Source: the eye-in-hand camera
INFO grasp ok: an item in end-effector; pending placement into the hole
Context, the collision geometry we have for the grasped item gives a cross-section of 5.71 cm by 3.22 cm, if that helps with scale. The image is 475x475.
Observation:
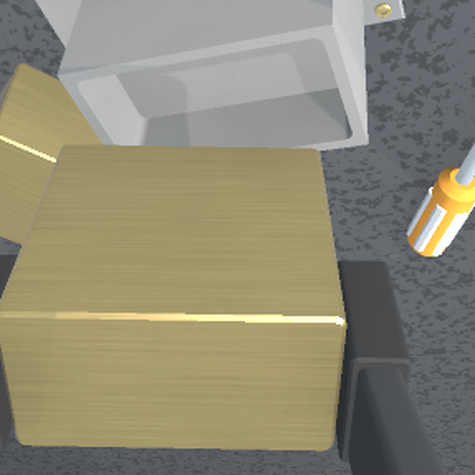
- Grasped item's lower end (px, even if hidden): (191, 205)
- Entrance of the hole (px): (216, 110)
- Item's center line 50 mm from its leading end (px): (173, 371)
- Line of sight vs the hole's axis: 48°
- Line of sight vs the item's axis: 35°
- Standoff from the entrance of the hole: 18.1 mm
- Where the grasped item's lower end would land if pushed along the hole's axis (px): (200, 145)
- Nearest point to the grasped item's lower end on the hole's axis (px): (208, 171)

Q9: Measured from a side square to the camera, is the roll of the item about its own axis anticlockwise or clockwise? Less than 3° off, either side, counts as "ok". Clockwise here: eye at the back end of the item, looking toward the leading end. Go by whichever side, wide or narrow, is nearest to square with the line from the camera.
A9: Anticlockwise

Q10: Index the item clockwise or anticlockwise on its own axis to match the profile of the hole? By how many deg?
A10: Anticlockwise, 18°

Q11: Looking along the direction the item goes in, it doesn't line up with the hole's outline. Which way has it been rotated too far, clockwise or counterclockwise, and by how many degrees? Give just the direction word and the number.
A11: clockwise 18

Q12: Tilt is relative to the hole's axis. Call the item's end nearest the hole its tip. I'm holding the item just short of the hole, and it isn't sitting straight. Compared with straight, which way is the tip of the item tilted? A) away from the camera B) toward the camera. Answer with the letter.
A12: A

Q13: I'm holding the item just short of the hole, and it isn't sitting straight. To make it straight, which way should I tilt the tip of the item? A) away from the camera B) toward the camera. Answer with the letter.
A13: B

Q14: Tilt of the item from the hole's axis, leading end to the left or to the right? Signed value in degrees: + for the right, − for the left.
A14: -2

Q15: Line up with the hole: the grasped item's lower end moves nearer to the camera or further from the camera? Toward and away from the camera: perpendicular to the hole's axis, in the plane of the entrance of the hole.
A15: Nearer

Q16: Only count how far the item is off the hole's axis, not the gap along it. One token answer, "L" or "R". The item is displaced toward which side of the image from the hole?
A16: L

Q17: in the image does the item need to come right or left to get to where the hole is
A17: right
